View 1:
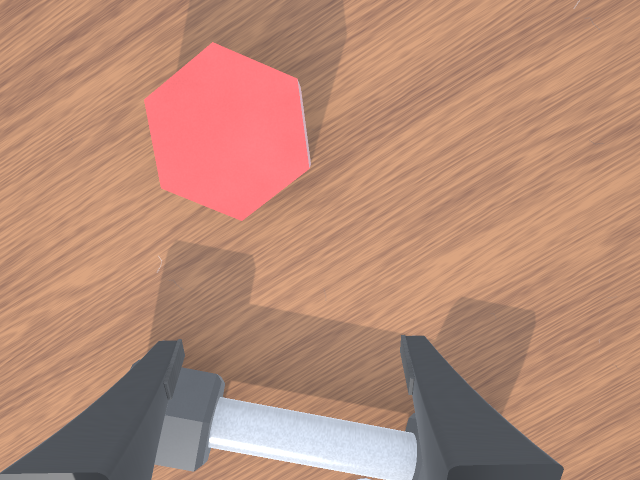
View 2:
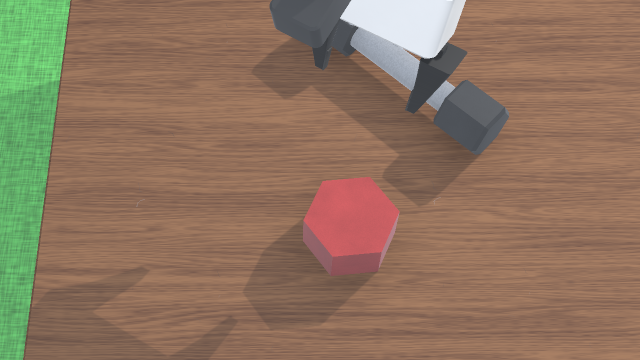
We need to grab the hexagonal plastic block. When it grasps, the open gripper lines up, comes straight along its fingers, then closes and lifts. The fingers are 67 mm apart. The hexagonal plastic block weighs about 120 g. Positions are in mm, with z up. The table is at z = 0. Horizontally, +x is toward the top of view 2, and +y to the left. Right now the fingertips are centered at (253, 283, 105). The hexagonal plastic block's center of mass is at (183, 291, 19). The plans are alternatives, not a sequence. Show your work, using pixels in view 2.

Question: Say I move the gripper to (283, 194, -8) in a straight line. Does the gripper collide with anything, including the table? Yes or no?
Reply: Path of the gripper's tip: (365, 88) to (460, 133)
Height above the table: 105 mm to -8 mm
After 94 mm, a finger hits the dumbbell at (476, 138).
Answer: Yes

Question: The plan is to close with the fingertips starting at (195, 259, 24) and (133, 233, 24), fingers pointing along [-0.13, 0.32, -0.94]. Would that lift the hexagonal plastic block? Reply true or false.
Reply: Open fingertips: (391, 209) and (428, 285)
Their height above the table: 24 mm
Way in: a finger hits the hexagonal plastic block at (390, 207).
Answer: false
